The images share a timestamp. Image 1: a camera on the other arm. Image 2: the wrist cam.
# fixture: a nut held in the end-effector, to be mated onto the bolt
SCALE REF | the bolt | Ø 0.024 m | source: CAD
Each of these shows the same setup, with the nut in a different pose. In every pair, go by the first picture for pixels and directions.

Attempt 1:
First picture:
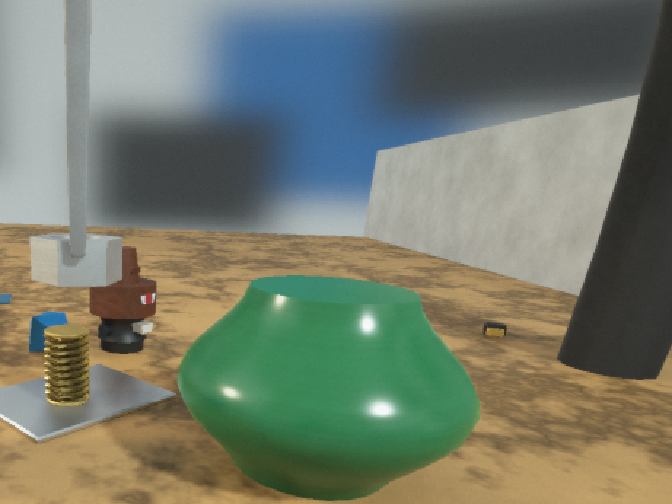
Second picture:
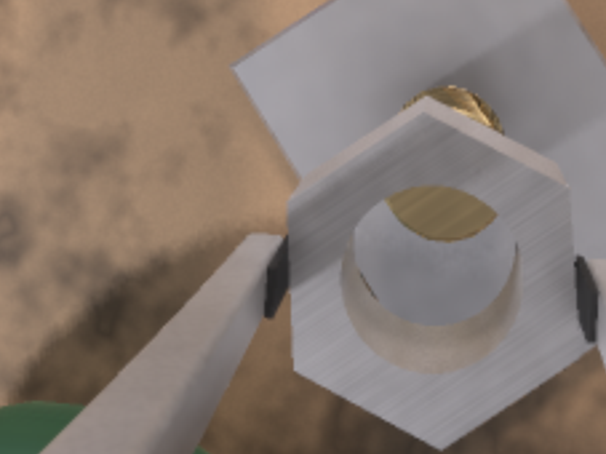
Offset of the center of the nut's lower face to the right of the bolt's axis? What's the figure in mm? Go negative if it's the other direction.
+5.7
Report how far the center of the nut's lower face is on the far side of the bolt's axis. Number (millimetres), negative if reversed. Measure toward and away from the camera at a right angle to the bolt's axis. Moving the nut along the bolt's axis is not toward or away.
-1.3
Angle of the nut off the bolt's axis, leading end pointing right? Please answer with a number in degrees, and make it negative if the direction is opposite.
0
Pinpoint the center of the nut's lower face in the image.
(77, 279)
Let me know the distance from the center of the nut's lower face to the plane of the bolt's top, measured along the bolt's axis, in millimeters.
25.4 mm

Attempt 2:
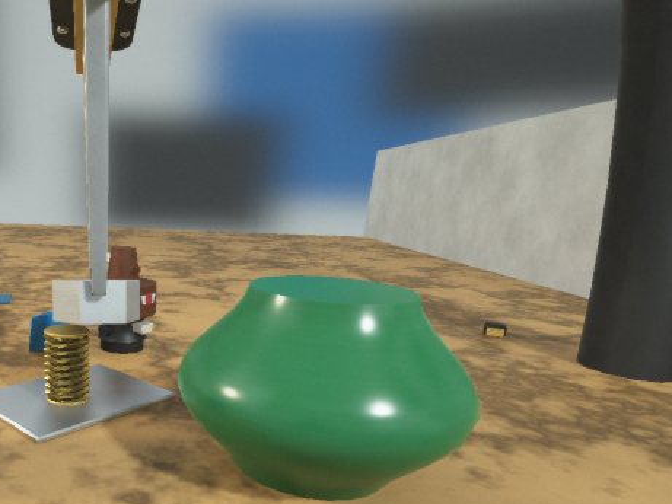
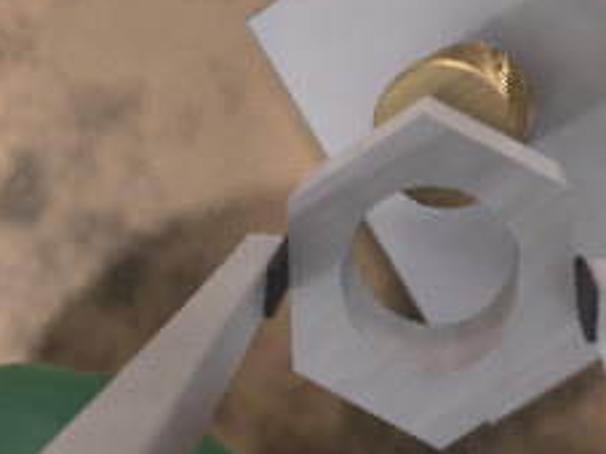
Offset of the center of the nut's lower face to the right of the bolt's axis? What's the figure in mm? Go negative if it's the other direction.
+15.5
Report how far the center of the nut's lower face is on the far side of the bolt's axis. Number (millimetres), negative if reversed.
+0.6
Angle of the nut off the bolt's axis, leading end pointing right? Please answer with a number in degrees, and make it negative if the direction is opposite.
+1
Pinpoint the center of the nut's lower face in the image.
(97, 320)
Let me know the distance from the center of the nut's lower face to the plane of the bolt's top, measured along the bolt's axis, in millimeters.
4.5 mm
